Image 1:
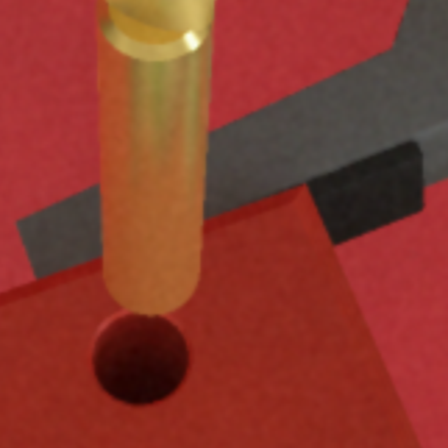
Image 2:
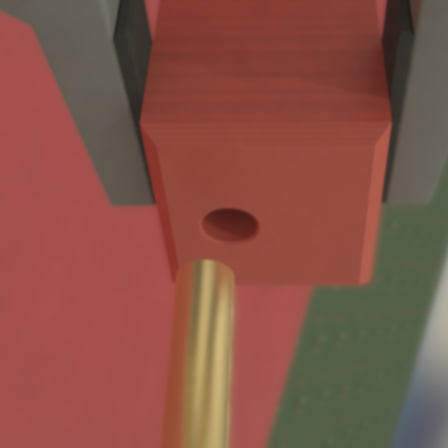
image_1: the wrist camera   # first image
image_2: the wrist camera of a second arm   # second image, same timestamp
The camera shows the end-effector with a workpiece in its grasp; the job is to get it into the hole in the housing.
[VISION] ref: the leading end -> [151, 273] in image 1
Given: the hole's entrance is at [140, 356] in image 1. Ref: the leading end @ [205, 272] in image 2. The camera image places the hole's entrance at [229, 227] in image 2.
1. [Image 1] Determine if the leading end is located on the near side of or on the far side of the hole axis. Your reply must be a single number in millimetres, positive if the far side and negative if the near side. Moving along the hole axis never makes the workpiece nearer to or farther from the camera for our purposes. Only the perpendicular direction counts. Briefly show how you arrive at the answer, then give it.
Image 1: leading end at [151, 273], hole at [140, 356]
Image 2: leading end at [205, 272], hole at [229, 227]
Let g be the gap along the axis, d the offset away from image 1's camera, and s the offset to the right in image 1
s ≈ 1.2 mm
In image 1 it looks 5.2 mm out along the axis: 0.36 g + 0.93 d - 0.01 s = 5.2
In image 2 it looks 5.1 mm out along the axis: 0.79 g - 0.11 d - 0.6 s = 5.1
Solving: g = 7.7 mm, d = 2.6 mm
=> 2.6
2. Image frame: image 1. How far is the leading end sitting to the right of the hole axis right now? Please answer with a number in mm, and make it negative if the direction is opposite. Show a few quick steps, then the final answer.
Leading end at [151, 273], hole at [140, 356]
Gap along the axis ≈ 7.7 mm
Pushed straight in, it lands at [154, 318]
Its miss has a component of 16.9 px right
Scale that way ≈ 14.71 px/mm
Offset = 16.9 / 14.71 = 1.1 mm
=> 1.1
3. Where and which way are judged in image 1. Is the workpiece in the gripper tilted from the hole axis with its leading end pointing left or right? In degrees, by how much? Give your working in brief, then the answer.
Leading end at [151, 273]
30 mm back along its center line: [154, 55]
If it were straight, that would be at [136, 56]
The difference has a component of 18.4 px right
At about 18.14 px/mm, that's 18.4 / 18.14 = 1.0 mm
Its rear end leans asin(1.0 / 30) = 2° that way, so its leading end points left
=> Left, 2 degrees
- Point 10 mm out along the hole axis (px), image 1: [135, 298]
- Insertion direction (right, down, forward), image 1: [0.00, 0.55, 0.84]
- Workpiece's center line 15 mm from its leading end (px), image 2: [197, 397]
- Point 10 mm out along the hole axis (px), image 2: [225, 299]
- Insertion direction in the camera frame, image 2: [0.00, -0.76, 0.64]
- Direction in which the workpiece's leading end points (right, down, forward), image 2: [-0.01, -0.74, 0.67]
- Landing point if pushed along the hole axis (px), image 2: [209, 217]
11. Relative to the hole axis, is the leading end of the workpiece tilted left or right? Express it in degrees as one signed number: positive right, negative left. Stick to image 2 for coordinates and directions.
0
